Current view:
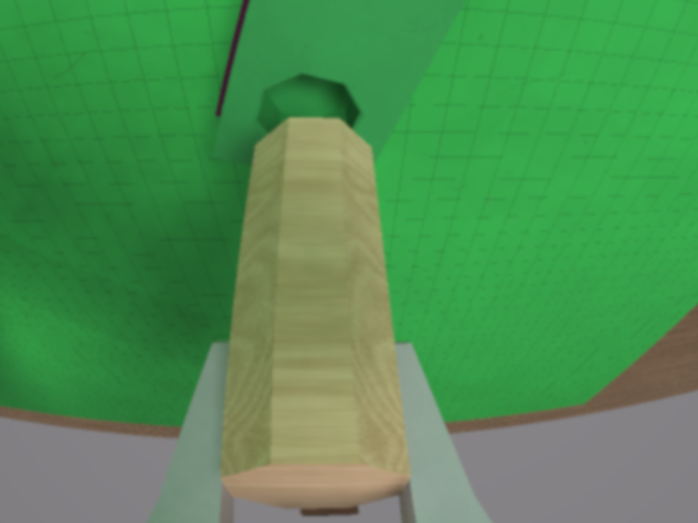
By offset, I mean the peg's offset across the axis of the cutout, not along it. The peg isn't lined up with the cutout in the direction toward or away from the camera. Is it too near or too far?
Too near

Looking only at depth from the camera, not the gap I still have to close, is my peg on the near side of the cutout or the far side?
It's on the near side.

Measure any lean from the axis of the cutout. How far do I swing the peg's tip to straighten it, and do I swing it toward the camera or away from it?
7°, toward the camera

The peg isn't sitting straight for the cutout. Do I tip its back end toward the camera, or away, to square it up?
Away

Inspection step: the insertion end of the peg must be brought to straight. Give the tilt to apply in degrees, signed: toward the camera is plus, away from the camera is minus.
7°

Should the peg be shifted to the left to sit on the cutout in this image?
Yes
